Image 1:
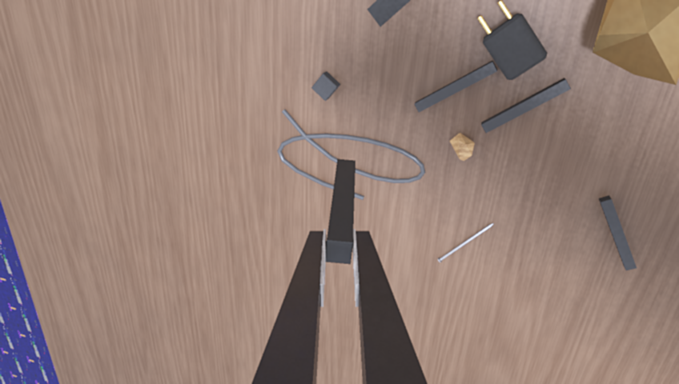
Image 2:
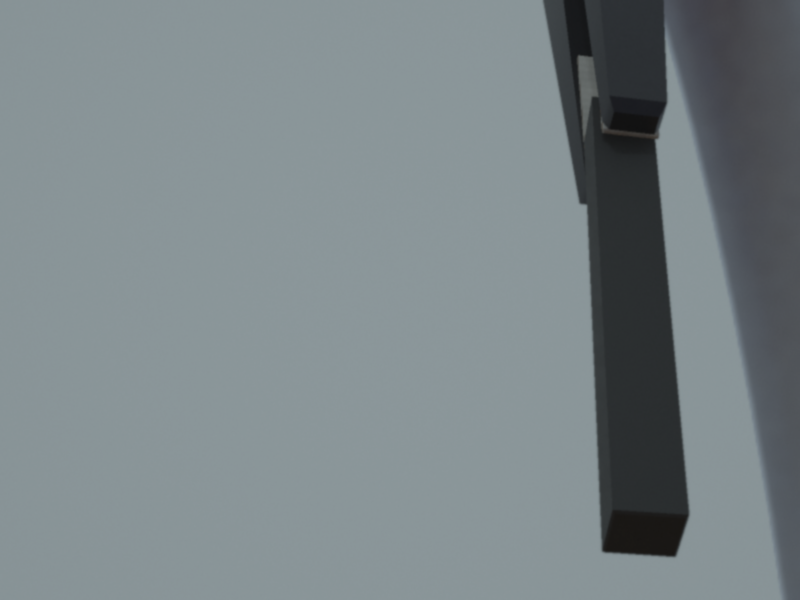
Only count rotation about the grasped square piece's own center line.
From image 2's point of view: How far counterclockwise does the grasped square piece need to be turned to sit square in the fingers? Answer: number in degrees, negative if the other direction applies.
-4
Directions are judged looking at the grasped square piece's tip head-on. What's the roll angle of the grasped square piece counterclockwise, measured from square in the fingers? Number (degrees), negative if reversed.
+4
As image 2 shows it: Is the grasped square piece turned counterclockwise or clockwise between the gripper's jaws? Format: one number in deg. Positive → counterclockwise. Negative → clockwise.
+4
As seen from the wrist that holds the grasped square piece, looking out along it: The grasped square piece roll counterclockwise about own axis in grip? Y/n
no
